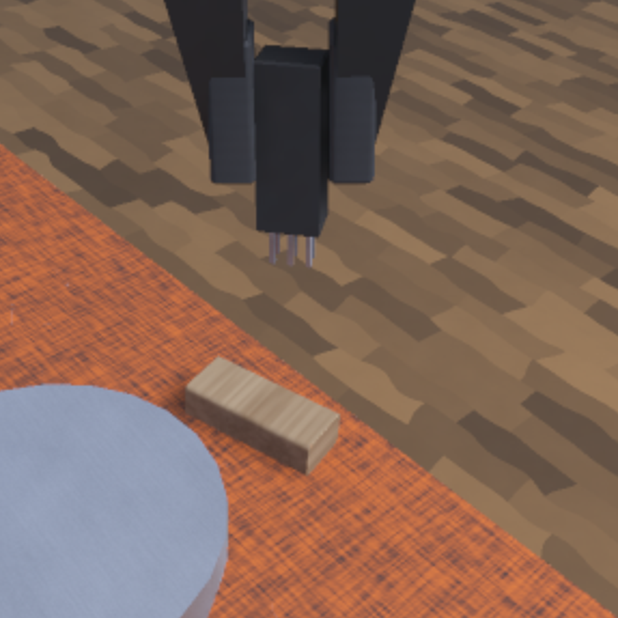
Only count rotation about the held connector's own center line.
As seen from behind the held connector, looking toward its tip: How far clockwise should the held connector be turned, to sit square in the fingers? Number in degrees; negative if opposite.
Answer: -13

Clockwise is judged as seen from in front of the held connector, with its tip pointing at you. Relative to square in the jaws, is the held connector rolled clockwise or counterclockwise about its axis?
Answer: counterclockwise

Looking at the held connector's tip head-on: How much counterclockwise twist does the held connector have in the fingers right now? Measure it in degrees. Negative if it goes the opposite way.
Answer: 13

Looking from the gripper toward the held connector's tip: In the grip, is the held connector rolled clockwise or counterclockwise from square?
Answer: clockwise
